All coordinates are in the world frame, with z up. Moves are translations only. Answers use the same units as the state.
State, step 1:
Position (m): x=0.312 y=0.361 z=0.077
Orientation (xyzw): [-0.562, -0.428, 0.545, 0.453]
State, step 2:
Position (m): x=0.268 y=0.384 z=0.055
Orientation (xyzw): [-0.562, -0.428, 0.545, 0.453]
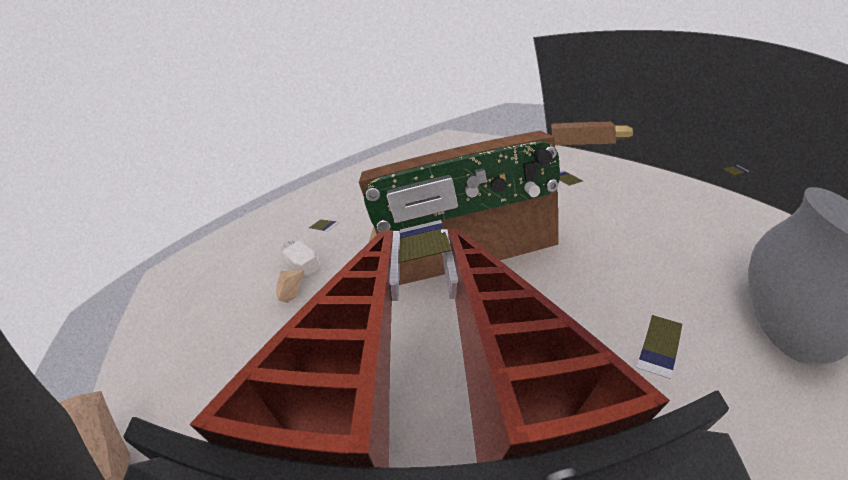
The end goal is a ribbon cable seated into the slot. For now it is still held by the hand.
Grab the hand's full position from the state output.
x=0.268 y=0.384 z=0.055
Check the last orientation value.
[-0.562, -0.428, 0.545, 0.453]
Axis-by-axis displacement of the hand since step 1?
x=-0.044 y=0.023 z=-0.022
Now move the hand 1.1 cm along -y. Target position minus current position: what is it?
x=0.000 y=-0.011 z=0.000
